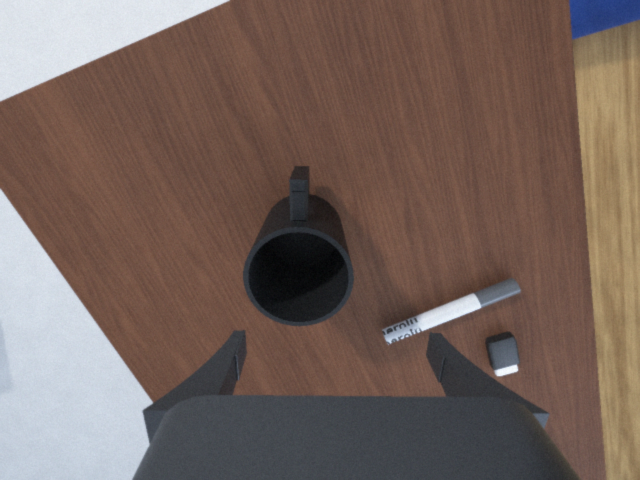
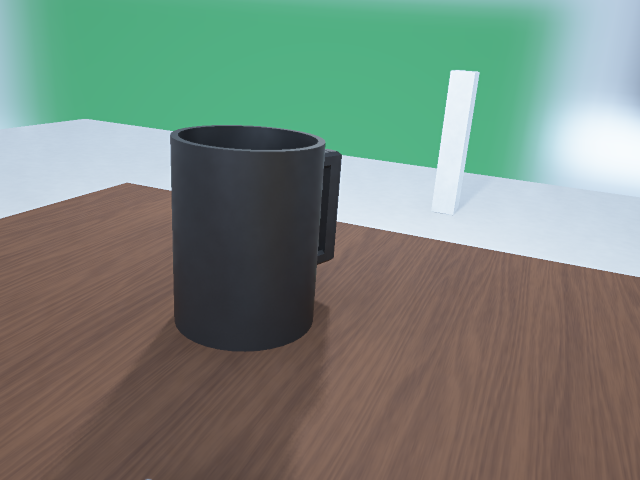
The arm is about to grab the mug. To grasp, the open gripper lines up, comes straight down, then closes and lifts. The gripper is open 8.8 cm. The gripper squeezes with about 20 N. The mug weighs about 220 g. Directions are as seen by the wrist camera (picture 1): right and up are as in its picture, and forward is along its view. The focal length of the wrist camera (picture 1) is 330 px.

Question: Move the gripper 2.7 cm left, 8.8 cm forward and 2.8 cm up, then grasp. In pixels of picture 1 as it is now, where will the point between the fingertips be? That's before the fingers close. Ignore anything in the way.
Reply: (295, 268)

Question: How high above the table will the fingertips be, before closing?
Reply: 7.2 cm

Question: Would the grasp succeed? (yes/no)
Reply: yes
